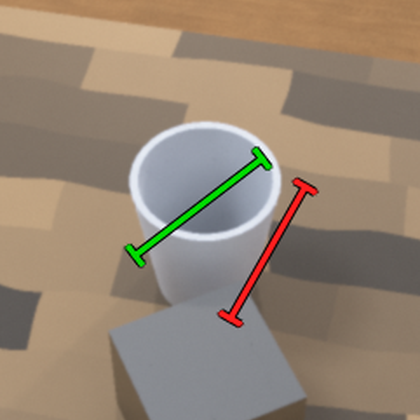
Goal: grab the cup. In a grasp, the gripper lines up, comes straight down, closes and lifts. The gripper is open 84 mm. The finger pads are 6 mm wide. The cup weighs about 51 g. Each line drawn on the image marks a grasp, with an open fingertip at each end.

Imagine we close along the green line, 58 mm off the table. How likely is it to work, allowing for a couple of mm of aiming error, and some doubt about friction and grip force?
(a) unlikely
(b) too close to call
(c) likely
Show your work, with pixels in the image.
Open fingertips: (135, 255) and (262, 158)
Way in: clear.
The fingers overlap it by 22 mm from their tips.
Width at the pads: 69 mm
Once gripped, the pads press on it head-on.
Weight: about 51 g
Center of mass: (205, 232), 3 mm horizontally from the middle of where it's gripped
The pads can hold that.
Answer: c
